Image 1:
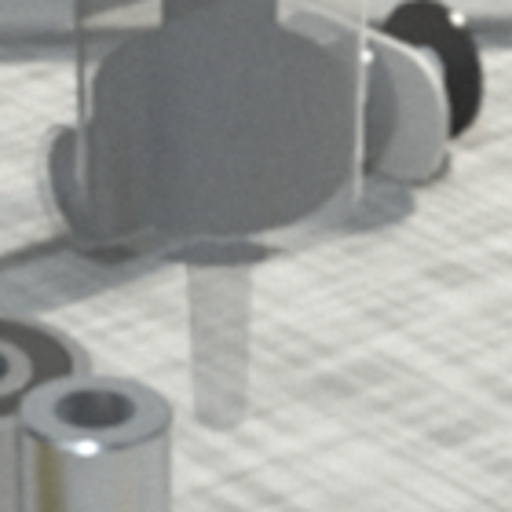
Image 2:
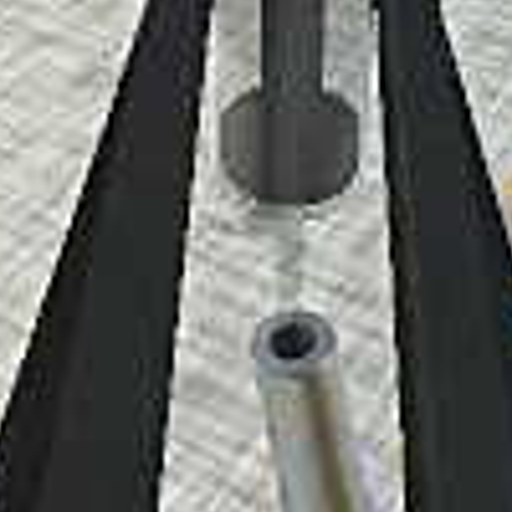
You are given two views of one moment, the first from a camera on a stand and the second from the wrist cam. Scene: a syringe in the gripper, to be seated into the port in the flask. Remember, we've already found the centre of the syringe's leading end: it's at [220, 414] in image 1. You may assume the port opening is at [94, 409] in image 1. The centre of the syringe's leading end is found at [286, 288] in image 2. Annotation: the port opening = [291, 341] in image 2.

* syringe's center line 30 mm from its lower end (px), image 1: [219, 51]
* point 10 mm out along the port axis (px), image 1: [95, 283]
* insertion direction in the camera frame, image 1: [0.00, 0.83, 0.56]
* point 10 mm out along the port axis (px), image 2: [279, 284]
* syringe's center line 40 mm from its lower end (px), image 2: [292, 37]
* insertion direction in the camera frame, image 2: [0.16, 0.85, 0.50]
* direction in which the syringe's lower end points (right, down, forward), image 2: [-0.01, 0.86, 0.51]
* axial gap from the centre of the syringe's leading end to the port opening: 0.5 mm
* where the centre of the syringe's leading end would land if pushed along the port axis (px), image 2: [287, 290]
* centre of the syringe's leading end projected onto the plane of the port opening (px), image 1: [220, 420]

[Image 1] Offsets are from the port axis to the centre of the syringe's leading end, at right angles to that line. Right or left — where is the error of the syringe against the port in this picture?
Right

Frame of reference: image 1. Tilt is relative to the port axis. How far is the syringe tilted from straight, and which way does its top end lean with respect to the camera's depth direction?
10 degrees, top end toward the camera

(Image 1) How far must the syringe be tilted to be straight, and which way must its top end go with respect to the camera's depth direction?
10 degrees, top end away from the camera
